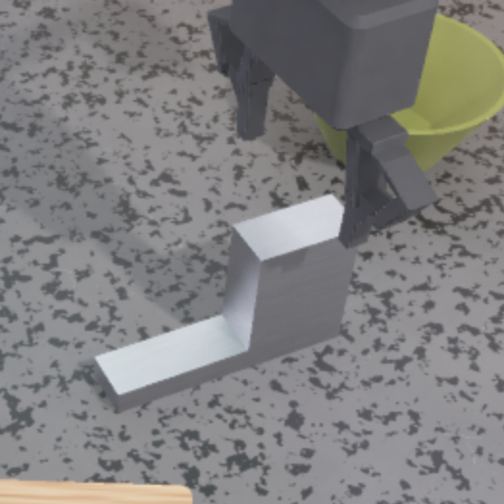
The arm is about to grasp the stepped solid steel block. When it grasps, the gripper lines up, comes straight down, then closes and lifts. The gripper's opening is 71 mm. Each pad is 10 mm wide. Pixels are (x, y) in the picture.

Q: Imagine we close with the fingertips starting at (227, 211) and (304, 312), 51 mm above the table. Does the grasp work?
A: Yes
